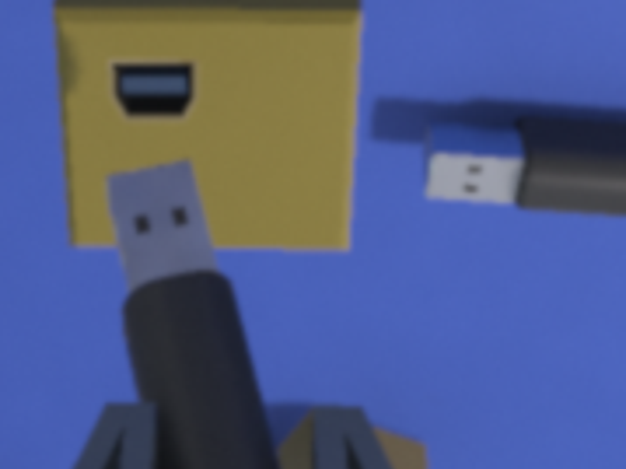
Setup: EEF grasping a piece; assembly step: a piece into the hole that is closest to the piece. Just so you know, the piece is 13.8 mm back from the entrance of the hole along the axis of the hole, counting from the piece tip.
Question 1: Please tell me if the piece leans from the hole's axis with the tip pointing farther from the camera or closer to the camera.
Closer

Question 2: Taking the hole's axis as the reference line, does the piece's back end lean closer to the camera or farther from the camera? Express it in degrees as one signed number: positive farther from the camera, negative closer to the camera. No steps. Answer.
+15

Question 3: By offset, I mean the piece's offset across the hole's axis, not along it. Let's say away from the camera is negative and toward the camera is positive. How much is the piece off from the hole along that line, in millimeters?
+0.8 mm

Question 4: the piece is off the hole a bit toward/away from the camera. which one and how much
toward, 0.8 mm

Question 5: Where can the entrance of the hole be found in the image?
(154, 90)

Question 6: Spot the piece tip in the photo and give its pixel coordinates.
(147, 184)

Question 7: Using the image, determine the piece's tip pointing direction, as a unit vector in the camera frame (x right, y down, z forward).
[-0.22, -0.75, 0.62]

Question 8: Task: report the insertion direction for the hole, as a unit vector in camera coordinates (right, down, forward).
[0.03, -0.57, 0.82]

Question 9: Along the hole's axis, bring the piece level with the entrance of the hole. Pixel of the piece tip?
(153, 83)
